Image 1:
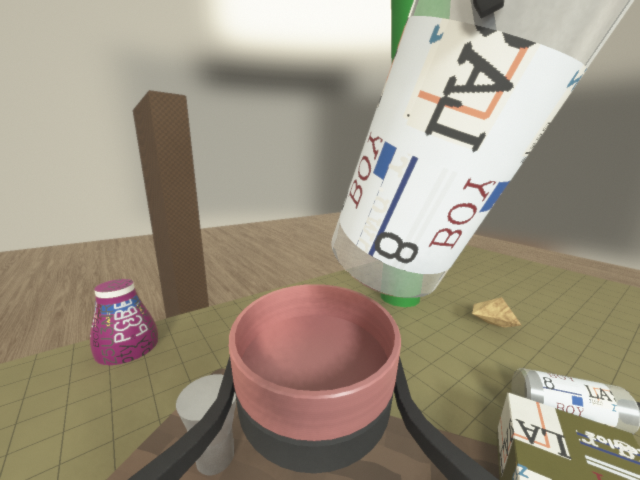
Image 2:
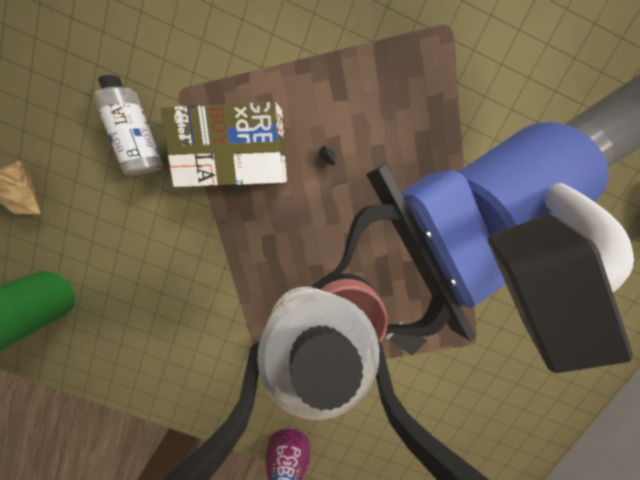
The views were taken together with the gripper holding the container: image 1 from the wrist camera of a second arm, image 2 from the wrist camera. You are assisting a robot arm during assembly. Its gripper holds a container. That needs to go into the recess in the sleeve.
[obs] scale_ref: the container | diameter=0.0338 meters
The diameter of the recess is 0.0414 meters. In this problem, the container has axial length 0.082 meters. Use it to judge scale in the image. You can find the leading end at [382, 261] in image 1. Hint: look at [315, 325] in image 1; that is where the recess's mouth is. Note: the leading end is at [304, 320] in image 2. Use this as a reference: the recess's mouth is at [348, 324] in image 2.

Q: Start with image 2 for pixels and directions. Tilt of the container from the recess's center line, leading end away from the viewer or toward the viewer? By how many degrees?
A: 17.9° away
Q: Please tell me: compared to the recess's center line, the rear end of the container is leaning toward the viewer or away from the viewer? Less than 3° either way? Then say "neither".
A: toward
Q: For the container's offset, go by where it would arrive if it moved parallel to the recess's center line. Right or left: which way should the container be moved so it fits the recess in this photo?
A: right
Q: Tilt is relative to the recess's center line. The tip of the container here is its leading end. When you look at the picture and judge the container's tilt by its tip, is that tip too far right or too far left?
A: The tip is too far left.
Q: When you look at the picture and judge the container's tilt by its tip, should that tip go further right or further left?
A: The tip should go further right.
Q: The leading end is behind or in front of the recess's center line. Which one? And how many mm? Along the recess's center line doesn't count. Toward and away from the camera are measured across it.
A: 12.5 mm in front
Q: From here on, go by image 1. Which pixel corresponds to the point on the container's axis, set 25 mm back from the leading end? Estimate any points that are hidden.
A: [419, 187]
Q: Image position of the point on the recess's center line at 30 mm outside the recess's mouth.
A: [316, 216]
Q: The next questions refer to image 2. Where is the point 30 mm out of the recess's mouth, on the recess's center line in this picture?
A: [358, 355]
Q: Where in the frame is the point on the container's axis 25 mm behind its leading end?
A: [308, 328]
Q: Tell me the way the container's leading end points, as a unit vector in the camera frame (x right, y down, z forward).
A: [-0.12, 0.11, 0.99]
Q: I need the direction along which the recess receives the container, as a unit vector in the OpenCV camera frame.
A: [-0.06, -0.22, 0.97]
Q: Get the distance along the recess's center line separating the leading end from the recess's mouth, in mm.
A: 11.3
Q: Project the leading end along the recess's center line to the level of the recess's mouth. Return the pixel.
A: [304, 310]
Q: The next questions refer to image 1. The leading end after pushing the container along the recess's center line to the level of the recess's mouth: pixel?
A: [378, 292]
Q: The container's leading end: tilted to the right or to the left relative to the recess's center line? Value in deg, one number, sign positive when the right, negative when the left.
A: -15.5
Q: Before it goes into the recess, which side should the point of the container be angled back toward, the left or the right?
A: It should be angled back toward the right.
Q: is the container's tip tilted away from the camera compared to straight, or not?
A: yes
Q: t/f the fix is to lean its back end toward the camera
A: false
